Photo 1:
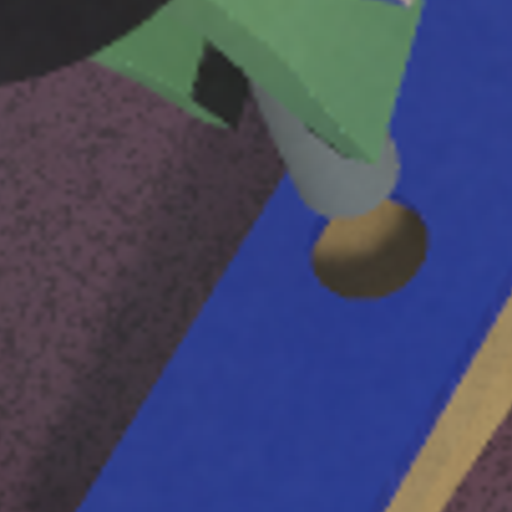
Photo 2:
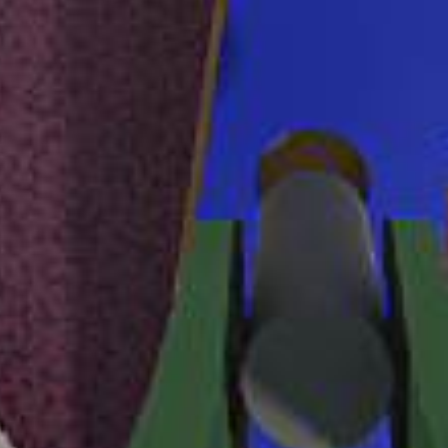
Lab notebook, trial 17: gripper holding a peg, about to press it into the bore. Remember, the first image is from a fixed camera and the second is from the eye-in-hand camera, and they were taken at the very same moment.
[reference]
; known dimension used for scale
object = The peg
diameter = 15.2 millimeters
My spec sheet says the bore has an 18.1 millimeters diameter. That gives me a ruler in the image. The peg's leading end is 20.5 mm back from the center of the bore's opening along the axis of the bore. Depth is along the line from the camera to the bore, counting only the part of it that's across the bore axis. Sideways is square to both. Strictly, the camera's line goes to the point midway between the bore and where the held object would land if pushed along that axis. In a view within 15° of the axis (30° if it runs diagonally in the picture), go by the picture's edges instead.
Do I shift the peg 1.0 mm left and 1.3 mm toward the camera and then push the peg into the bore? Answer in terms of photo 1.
Yes. It's already straight, so go ahead.
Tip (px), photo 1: (346, 169)
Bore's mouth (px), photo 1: (367, 244)
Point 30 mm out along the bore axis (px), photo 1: (330, 148)
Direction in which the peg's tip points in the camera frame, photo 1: [0.13, 0.41, 0.90]
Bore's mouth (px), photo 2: (311, 184)
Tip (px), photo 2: (312, 225)
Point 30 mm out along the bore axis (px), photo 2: (313, 267)
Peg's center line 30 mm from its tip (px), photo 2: (316, 339)
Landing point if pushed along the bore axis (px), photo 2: (310, 174)
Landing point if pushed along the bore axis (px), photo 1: (371, 234)

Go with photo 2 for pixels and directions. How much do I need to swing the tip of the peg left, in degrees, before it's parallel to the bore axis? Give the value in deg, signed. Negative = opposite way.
0

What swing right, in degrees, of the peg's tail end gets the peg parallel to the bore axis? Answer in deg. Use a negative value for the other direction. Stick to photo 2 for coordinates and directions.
0
